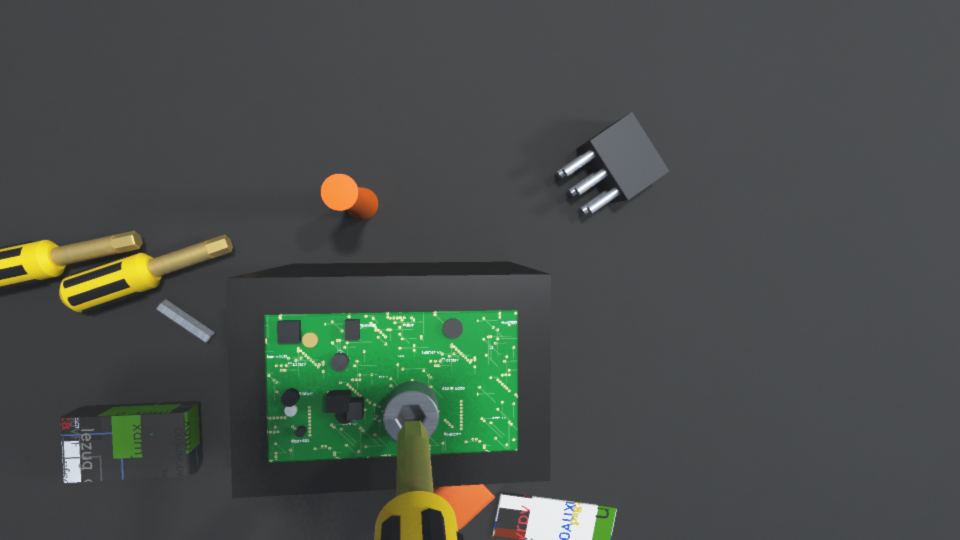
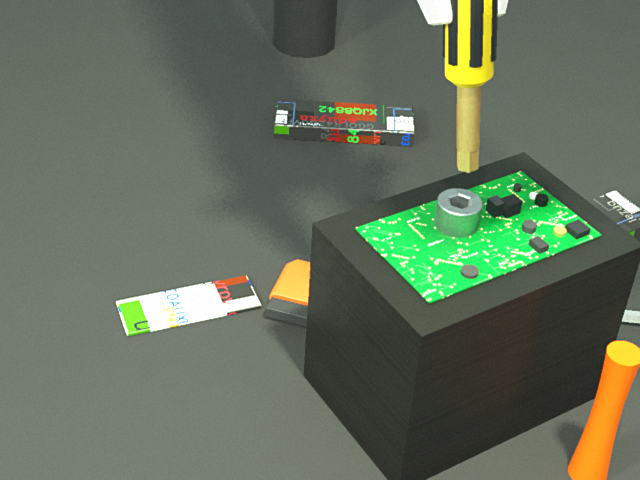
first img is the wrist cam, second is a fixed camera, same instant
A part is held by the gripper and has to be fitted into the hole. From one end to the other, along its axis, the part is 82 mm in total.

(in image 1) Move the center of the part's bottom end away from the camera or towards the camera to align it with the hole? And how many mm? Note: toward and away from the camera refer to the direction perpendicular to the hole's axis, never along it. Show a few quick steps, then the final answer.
Image 1: tip at (412, 432), hole at (411, 418)
Image 2: tip at (467, 168), hole at (460, 201)
Let g be the gap along the axis, d the offset away from image 1's camera, and s the offset to the right in image 1
s ≈ 0.9 mm
In image 1 it looks 4.1 mm out along the axis: 0.34 g + 0.94 d - 0.01 s = 4.1
In image 2 it looks 13.9 mm out along the axis: 0.81 g + 0.45 d - 0.36 s = 13.9
Solving: g = 18.9 mm, d = -2.5 mm
Answer: 2.5 mm away
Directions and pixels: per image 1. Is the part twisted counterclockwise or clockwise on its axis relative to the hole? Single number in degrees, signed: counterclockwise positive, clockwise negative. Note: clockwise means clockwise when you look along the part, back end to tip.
0
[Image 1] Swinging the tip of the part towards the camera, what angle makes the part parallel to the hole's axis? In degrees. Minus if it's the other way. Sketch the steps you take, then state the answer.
If it were straight, the part would be seen about 21° from end-on
It's seen about 30° from end-on
Its back end leans 30 - 21 = 9° away from the camera, so its tip points towards the camera
Answer: -9
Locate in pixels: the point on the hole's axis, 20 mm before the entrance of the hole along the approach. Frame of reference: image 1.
(409, 441)
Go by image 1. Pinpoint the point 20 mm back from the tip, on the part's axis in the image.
(414, 470)
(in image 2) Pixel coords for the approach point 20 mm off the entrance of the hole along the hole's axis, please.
(466, 162)
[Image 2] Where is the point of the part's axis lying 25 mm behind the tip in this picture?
(468, 113)
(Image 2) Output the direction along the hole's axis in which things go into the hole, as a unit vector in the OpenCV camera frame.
[-0.05, 0.78, 0.62]
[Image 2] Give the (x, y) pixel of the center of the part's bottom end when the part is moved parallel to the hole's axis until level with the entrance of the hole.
(461, 204)
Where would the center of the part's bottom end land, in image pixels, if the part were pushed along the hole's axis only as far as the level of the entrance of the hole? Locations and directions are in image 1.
(414, 411)
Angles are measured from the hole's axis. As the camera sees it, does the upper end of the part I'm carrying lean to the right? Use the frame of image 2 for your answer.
No
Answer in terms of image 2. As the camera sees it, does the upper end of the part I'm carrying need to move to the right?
Yes
